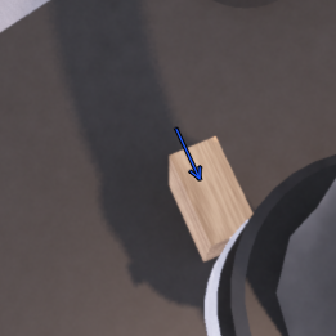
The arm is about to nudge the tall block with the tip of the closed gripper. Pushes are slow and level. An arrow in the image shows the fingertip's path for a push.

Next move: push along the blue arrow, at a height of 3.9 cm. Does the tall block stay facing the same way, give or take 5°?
Yes.
